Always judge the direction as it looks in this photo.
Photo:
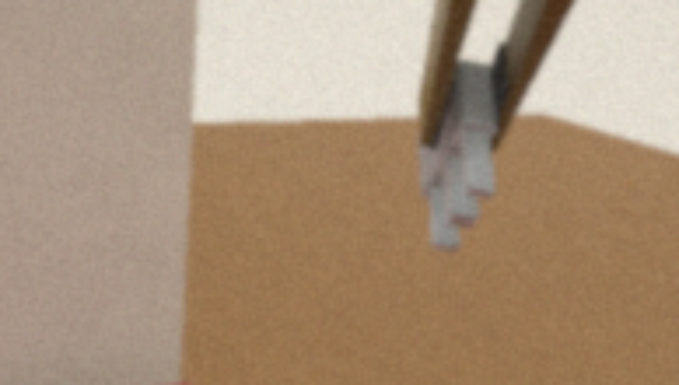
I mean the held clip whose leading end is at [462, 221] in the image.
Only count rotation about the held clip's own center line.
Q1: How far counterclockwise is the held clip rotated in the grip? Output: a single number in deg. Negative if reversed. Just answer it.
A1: -8.3
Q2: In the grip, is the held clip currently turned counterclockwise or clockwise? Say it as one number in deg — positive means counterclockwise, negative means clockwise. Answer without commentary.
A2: -8.3
